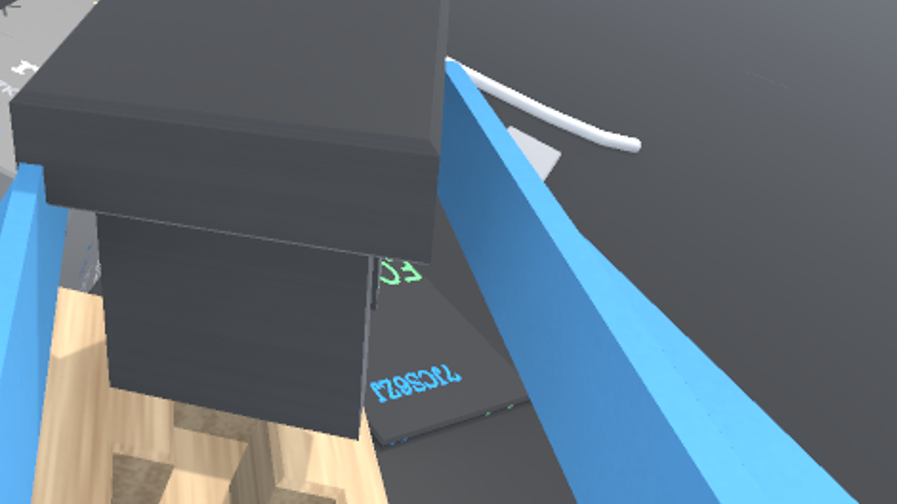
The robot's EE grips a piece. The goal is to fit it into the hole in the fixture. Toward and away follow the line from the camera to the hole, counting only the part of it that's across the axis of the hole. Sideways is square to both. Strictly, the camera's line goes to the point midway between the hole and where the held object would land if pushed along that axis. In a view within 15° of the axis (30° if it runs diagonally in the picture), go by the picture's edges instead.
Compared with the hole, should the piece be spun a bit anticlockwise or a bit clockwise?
anticlockwise
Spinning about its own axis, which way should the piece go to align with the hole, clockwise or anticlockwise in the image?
It should go anticlockwise.
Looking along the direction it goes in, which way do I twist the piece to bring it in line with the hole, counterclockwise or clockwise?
Twist it 17° counterclockwise.
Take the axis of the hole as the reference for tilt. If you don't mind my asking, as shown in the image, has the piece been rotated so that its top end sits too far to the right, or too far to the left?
Its top end sits 17° too far to the left.
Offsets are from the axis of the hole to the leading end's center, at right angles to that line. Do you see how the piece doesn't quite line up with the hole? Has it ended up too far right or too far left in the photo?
It's ended up too far left.
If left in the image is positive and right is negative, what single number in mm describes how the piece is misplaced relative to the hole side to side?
+1.7 mm
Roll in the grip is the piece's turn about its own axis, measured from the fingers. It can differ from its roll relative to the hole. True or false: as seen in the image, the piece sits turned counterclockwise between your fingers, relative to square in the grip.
False
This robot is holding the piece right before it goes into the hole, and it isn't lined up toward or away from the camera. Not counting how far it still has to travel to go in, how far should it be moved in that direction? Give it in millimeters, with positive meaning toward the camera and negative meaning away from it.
+2.1 mm
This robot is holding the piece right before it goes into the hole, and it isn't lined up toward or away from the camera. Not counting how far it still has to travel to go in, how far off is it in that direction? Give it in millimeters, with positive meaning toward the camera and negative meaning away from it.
-2.1 mm
